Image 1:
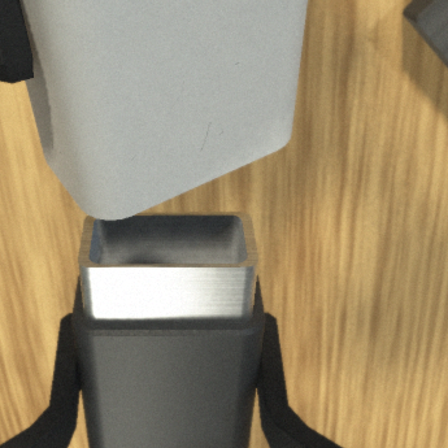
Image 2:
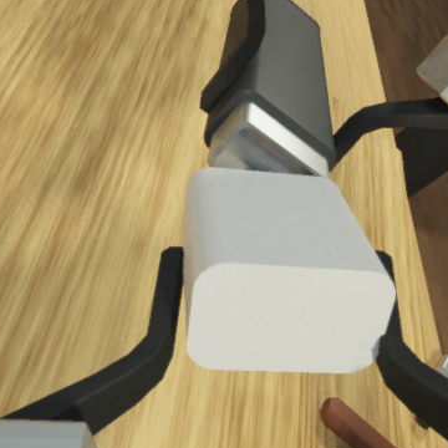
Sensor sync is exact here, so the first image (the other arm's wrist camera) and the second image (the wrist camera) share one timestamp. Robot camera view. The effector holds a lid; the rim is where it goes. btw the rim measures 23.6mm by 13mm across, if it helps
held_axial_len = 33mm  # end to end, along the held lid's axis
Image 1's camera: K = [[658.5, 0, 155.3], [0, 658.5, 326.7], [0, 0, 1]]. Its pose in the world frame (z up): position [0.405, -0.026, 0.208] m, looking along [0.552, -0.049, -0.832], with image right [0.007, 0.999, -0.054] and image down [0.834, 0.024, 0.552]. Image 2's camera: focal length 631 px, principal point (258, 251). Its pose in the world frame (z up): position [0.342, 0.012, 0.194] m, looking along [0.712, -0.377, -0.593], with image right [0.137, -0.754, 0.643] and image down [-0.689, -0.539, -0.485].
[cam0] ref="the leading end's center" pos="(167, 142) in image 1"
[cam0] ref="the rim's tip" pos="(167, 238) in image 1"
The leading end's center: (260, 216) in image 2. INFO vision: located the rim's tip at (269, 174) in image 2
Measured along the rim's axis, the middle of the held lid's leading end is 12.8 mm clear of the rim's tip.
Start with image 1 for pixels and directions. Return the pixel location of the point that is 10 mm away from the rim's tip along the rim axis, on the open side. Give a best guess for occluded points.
(167, 172)
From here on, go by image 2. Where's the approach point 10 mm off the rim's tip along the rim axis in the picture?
(268, 200)
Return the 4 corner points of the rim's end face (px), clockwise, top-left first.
(243, 116), (334, 185), (292, 225), (203, 162)
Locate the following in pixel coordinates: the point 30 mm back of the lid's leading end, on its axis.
(287, 308)
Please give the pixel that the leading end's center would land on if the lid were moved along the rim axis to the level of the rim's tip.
(262, 181)
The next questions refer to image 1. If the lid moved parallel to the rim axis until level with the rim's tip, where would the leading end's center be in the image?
(167, 229)
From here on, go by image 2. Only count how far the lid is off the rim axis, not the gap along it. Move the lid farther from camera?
No
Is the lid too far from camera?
Yes
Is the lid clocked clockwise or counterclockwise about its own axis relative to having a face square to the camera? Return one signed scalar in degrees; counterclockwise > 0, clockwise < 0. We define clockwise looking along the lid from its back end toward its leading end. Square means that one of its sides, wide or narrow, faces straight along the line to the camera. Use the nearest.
-23
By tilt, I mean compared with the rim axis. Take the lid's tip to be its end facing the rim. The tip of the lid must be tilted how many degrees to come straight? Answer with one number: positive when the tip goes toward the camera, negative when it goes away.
+8°
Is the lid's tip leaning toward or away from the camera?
It's leaning away from the camera.
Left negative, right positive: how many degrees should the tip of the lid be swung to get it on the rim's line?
9°
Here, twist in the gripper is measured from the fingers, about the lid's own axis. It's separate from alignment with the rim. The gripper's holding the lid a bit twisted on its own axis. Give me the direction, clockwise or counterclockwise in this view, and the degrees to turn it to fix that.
Counterclockwise, 8°
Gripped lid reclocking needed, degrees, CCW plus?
+8°
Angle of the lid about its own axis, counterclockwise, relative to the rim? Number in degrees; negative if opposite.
30
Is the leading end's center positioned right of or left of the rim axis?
left
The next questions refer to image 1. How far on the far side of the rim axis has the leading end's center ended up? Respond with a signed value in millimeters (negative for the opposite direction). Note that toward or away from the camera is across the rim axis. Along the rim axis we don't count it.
2.2
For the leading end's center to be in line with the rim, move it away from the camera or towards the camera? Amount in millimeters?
towards, 2.2 mm
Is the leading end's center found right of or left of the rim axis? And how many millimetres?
0.0 mm
